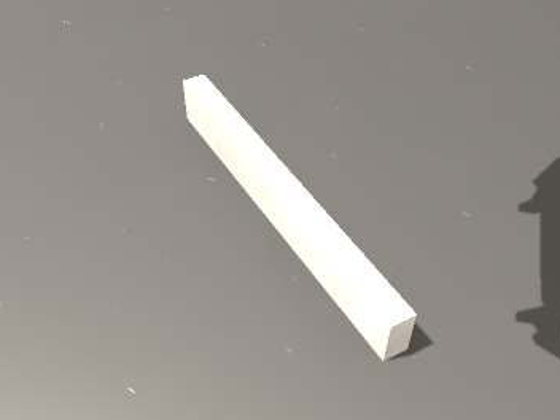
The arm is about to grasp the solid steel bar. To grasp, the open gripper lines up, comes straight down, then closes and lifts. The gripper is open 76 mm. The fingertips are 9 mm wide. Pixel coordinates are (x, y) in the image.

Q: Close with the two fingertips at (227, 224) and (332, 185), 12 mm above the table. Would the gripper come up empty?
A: No.
